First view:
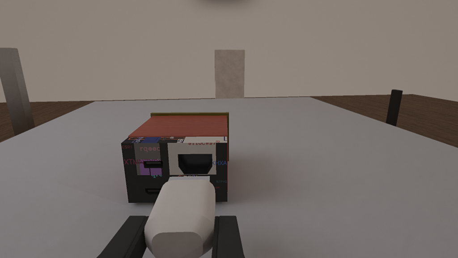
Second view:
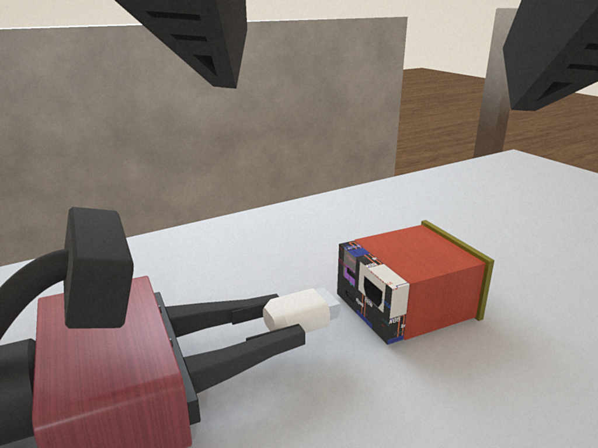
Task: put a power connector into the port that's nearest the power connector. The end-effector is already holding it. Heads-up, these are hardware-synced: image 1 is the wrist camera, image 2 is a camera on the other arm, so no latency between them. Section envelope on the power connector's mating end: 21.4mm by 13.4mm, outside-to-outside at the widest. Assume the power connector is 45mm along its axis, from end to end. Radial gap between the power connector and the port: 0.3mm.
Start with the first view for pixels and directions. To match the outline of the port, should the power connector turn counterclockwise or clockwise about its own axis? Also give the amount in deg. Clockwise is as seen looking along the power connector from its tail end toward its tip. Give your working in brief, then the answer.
Across its tip, its midline runs from (170, 187) to (210, 186)
Matched to the port, that would run from (170, 187) to (210, 186)
So it's rolled about 0°
=> 0°
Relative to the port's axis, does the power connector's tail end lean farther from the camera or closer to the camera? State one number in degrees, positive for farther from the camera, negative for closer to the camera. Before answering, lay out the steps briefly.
If it were straight, the power connector would be seen about 30° from end-on
It's seen about 29° from end-on
Its tail end leans 30 - 29 = 1° closer to the camera, so its tip points farther from the camera
=> -1
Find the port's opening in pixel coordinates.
(195, 164)
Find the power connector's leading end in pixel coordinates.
(190, 187)
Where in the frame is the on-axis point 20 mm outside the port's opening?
(191, 178)
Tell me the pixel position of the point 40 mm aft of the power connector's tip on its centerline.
(179, 238)
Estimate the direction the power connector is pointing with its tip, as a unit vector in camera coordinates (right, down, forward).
[-0.04, -0.27, 0.96]
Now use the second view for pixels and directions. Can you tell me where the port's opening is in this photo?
(372, 292)
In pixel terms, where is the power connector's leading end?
(331, 303)
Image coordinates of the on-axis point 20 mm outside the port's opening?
(347, 299)
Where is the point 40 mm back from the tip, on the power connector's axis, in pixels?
(275, 319)
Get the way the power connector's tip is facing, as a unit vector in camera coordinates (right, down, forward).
[0.90, -0.18, 0.40]
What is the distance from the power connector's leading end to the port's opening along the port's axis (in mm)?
32.0 mm
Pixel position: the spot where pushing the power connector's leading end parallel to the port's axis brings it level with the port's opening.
(373, 292)
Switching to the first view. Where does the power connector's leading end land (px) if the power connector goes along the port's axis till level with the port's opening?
(196, 163)
